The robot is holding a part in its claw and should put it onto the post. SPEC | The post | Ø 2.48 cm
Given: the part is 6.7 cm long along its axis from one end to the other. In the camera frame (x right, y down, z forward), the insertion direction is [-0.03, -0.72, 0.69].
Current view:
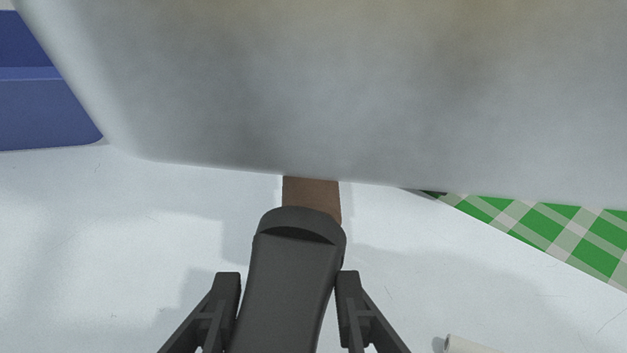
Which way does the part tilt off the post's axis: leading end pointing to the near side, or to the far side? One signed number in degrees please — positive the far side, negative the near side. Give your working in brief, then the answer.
Leading end at (302, 234)
30 mm back along its center line: (283, 309)
If it were straight, that would be at (303, 311)
The difference has a component of 0.4 px to the near side
At about 1.42 px/mm, that's 0.4 / 1.42 = 0.3 mm
Its rear end leans asin(0.3 / 30) = 1° that way, so its leading end points to the far side
Answer: 1
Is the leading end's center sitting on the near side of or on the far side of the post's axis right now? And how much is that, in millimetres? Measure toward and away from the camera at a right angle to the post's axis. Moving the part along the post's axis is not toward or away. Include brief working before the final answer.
Leading end at (302, 234), post at (311, 226)
Gap along the axis ≈ 10.2 mm
Pushed straight on, it lands at (302, 212)
Its miss has a component of 13.6 px to the near side
Scale that way ≈ 1.55 px/mm
Offset = 13.6 / 1.55 = 8.8 mm
Answer: Near side, 8.8 mm
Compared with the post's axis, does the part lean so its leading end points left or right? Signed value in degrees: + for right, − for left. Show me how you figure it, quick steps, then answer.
Leading end at (302, 234)
30 mm back along its center line: (283, 309)
If it were straight, that would be at (303, 311)
The difference has a component of 19.5 px left
At about 3.12 px/mm, that's 19.5 / 3.12 = 6.2 mm
Its rear end leans asin(6.2 / 30) = 12° that way, so its leading end points right
Answer: 12
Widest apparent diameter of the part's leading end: 89 px
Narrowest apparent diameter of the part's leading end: 52 px
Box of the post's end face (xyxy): [285, 210, 337, 241]
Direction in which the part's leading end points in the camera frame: [0.18, -0.71, 0.68]
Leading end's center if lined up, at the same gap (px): (312, 247)
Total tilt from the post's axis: 12°
